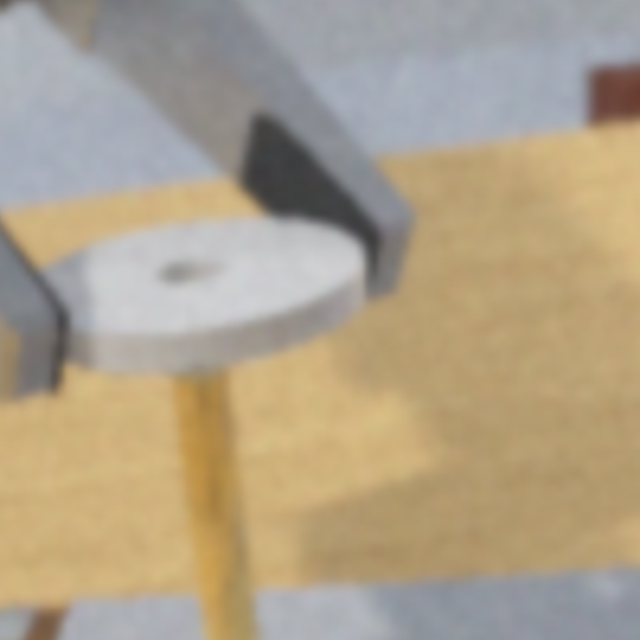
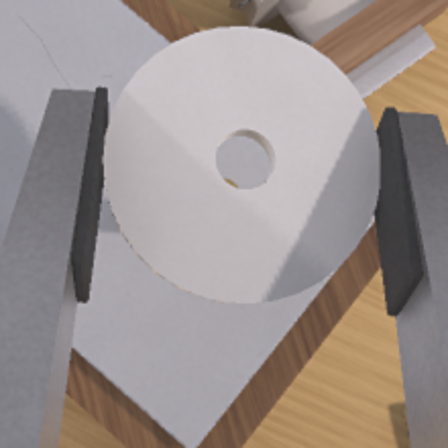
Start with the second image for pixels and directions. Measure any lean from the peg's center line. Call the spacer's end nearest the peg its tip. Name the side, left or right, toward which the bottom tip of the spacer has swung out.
left

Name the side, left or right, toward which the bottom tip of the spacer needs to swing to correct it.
right

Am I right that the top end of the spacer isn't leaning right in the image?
No

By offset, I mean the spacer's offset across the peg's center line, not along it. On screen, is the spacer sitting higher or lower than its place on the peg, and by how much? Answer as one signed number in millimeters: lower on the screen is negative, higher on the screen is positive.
+4 mm

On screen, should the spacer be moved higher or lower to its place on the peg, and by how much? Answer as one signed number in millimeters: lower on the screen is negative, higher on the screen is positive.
-4 mm

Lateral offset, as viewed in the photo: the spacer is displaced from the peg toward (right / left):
Right

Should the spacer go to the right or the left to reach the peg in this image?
The left
